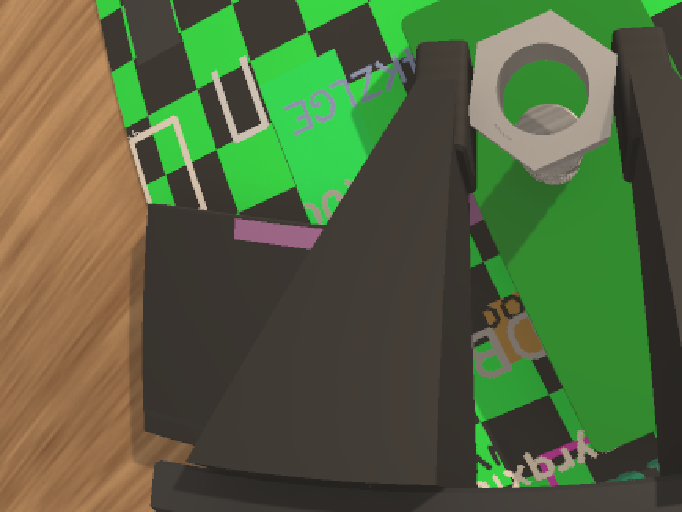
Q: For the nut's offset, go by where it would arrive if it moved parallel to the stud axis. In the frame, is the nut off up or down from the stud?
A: up

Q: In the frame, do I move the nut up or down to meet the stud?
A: down

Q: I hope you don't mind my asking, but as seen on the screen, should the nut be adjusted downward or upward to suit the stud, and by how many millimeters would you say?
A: Downward, 5.0 mm
